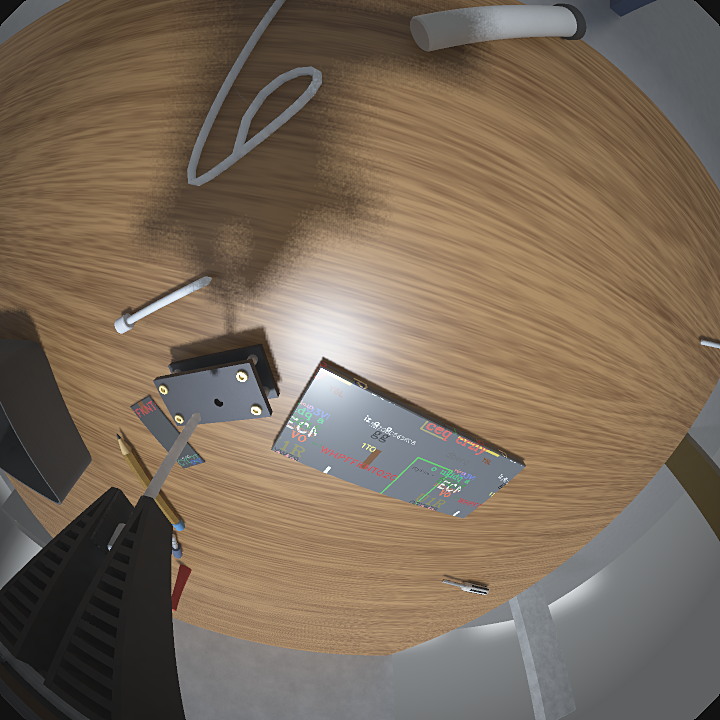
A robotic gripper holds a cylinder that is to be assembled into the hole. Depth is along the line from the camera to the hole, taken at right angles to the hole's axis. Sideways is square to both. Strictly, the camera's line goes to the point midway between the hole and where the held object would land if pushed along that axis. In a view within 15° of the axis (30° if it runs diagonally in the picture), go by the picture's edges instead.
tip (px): x=199, y=413
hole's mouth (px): x=218, y=402
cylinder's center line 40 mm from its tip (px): x=156, y=483
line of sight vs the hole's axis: 43.8 degrees
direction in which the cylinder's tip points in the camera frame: [0.00, -0.47, 0.88]
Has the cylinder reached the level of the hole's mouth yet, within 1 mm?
no
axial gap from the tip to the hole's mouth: 1.89 cm
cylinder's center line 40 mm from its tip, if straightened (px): x=156, y=482
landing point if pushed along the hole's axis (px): x=215, y=389
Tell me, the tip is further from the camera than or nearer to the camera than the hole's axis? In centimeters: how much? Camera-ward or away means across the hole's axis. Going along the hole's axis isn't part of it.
nearer, 0.57 cm
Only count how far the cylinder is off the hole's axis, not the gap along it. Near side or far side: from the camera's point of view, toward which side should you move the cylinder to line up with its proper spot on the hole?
Far side
